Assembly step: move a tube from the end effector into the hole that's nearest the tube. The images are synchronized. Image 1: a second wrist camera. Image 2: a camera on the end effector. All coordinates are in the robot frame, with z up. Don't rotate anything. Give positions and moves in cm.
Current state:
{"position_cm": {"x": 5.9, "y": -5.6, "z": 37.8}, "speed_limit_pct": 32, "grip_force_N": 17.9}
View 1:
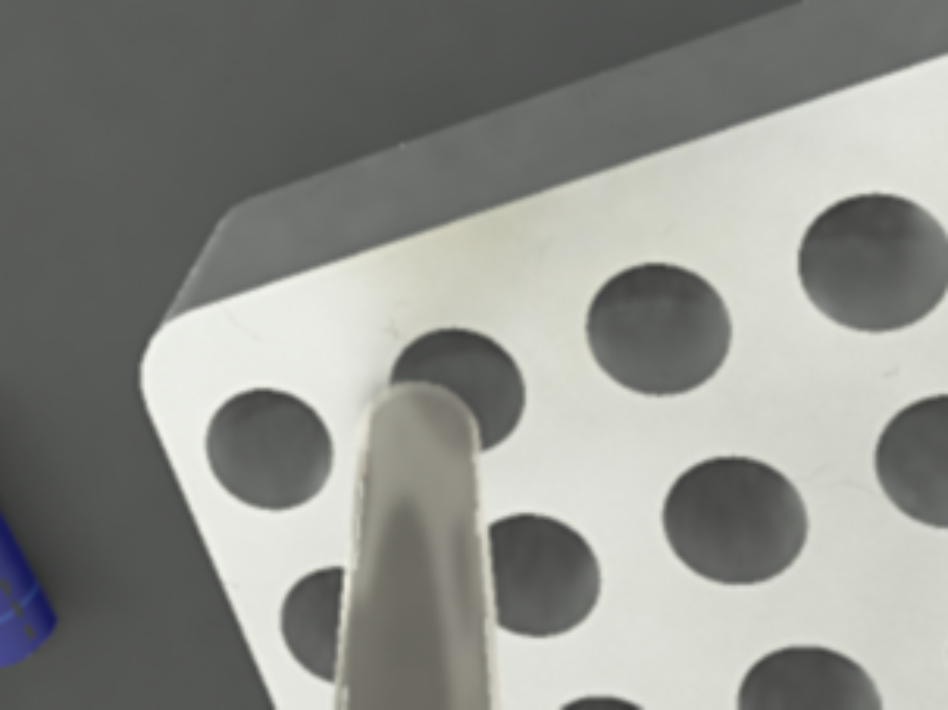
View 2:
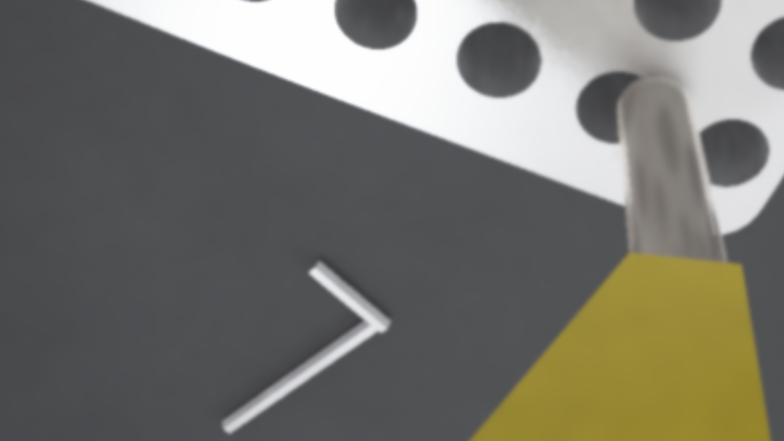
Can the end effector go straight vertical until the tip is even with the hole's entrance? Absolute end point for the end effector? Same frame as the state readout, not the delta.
{"x": 5.9, "y": -5.6, "z": 37.8}
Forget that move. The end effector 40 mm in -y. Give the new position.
{"x": 5.9, "y": -9.6, "z": 37.8}
